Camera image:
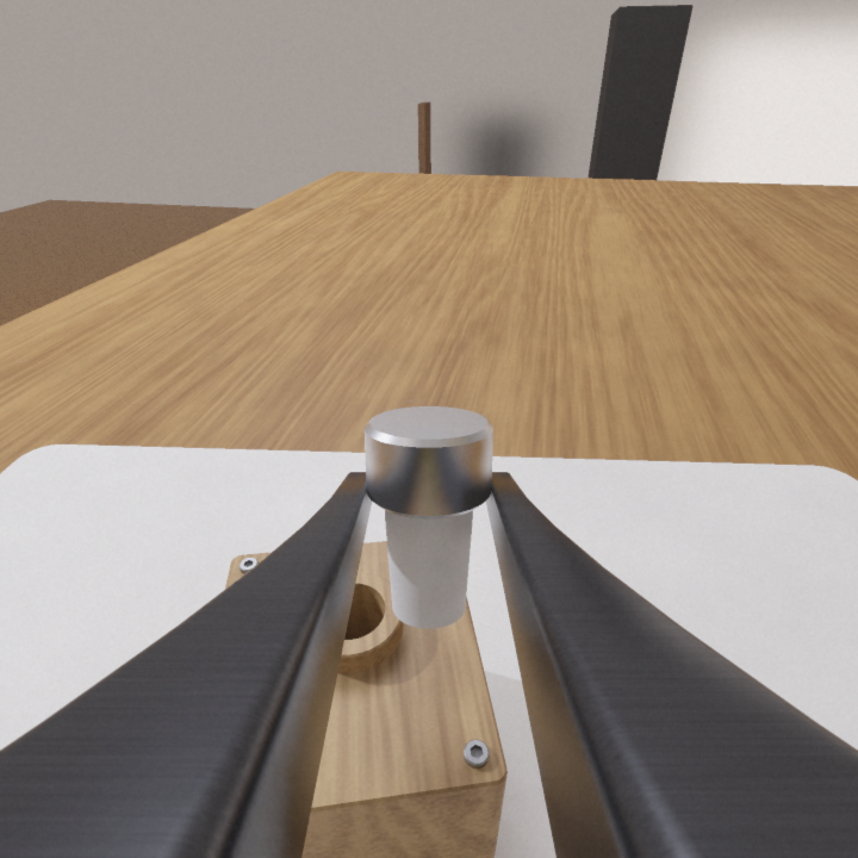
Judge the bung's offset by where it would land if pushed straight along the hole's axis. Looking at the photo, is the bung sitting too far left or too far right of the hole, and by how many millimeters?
Too far right, 16 mm
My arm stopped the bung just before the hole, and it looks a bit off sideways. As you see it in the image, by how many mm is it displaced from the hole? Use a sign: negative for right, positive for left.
-16 mm
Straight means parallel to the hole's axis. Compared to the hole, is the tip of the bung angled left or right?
Left.
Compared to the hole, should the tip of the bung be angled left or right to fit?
Right.
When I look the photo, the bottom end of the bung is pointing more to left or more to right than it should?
left
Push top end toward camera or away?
toward
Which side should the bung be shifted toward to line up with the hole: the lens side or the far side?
the far side
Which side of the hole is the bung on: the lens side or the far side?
the lens side
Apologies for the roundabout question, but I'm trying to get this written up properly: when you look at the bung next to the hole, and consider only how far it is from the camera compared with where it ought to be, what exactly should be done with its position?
Move it farther from the camera
